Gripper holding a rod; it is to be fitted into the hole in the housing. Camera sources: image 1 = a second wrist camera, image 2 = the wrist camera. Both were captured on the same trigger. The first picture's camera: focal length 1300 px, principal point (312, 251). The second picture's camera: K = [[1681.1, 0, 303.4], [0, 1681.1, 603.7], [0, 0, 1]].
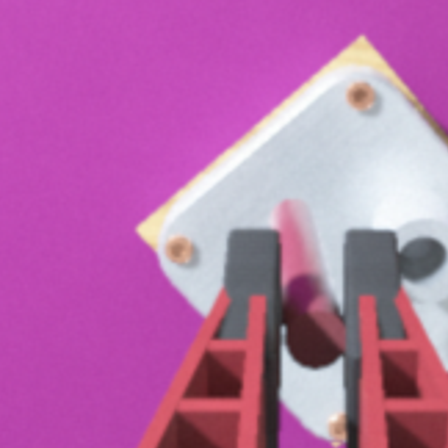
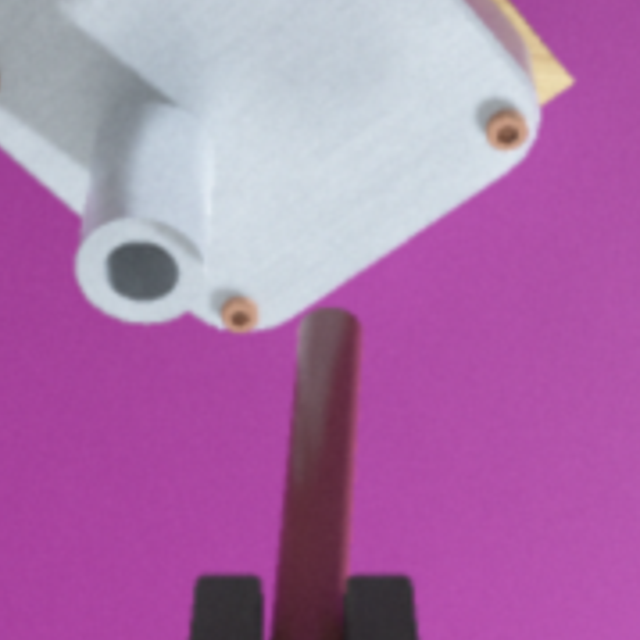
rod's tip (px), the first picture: (293, 220)
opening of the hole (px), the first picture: (423, 261)
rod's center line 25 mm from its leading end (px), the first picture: (301, 263)
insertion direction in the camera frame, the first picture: [0.00, -0.26, 0.97]
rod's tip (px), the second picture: (331, 332)
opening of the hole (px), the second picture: (141, 271)
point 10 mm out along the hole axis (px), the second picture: (135, 330)
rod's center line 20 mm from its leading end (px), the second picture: (321, 455)
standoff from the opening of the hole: 0.0017 m
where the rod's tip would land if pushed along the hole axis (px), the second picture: (331, 322)
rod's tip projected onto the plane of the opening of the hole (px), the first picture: (293, 218)
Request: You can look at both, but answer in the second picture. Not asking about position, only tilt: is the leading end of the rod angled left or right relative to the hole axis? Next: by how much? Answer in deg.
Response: 3.5° right
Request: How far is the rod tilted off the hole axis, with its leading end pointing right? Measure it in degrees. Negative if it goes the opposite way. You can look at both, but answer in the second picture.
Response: +3.5
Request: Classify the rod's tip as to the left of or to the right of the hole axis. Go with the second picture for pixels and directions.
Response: right
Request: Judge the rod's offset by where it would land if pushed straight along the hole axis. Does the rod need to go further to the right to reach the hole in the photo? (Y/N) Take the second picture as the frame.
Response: N
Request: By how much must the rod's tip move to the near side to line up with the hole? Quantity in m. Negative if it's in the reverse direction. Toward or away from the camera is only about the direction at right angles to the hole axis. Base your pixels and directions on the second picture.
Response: +0.0058
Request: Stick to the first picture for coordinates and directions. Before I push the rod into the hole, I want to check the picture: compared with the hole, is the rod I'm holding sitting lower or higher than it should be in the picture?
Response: higher
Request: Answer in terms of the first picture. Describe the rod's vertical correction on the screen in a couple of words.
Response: Move it down
